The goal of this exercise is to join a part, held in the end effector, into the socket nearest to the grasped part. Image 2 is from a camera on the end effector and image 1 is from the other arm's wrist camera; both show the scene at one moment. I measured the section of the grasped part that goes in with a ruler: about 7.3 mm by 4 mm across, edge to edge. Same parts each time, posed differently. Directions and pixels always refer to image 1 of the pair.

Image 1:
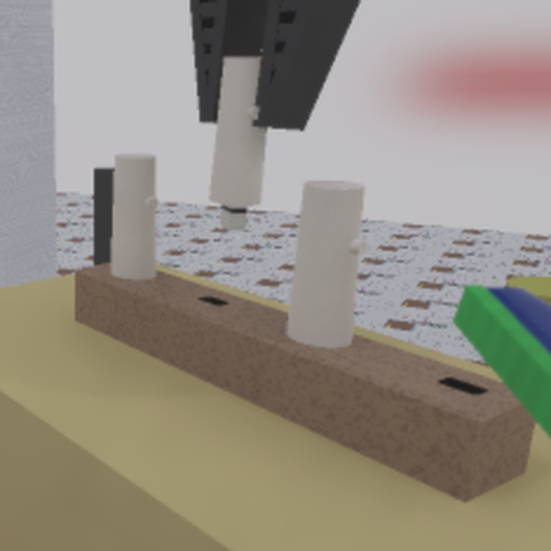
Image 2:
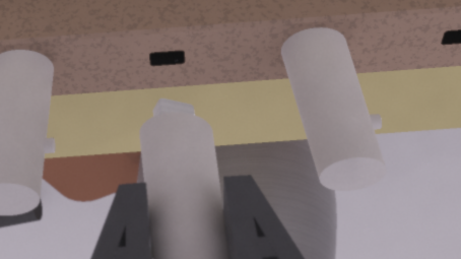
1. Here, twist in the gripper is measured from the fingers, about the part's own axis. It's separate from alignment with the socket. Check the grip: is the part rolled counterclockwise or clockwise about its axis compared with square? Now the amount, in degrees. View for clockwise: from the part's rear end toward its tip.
24° clockwise
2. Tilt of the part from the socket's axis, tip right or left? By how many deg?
2° left
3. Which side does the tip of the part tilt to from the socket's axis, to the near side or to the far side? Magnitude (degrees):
1° to the near side
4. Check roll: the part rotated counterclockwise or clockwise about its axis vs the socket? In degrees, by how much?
24° clockwise
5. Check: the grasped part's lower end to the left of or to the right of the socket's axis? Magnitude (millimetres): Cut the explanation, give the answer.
3 mm right
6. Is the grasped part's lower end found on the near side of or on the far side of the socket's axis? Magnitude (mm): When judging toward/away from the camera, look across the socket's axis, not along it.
3 mm to the far side

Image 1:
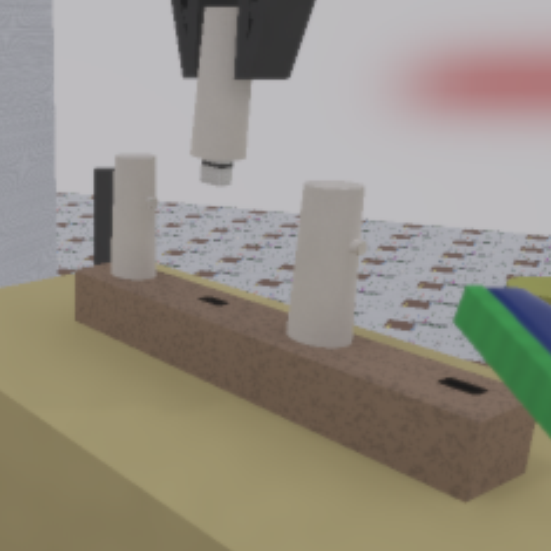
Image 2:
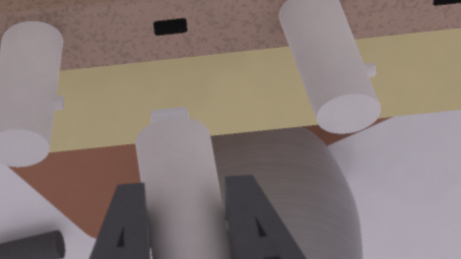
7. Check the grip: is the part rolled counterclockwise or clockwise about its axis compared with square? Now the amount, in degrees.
0°
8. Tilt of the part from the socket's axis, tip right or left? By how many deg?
2° left
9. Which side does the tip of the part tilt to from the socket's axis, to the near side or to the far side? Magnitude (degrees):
2° to the far side
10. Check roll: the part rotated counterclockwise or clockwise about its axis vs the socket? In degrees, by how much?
2° clockwise
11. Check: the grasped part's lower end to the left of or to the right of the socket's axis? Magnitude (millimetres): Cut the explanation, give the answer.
1 mm left
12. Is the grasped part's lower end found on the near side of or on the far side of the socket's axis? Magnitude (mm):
2 mm to the far side
